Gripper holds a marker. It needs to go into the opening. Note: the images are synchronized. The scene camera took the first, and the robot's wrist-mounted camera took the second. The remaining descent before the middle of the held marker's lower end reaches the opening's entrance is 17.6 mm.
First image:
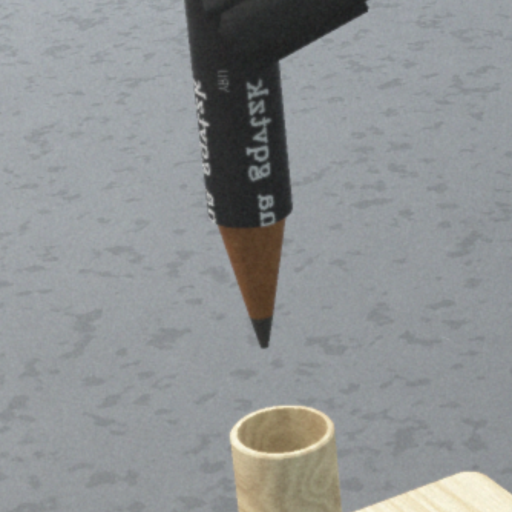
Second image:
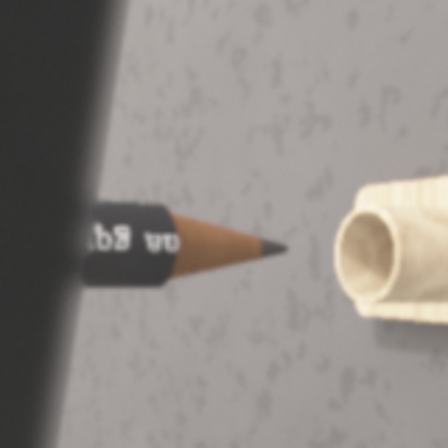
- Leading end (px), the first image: (264, 346)
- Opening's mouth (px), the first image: (282, 430)
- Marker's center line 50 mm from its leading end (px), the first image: (237, 87)
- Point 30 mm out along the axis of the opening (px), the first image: (267, 284)
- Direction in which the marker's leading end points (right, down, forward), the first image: [0.10, 0.91, 0.40]
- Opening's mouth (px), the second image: (365, 254)
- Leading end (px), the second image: (285, 248)
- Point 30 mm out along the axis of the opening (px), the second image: (233, 251)
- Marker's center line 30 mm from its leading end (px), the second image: (141, 245)
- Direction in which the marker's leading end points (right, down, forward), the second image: [0.91, 0.02, 0.42]
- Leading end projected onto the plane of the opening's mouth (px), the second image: (360, 250)
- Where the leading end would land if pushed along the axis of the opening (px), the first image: (273, 431)
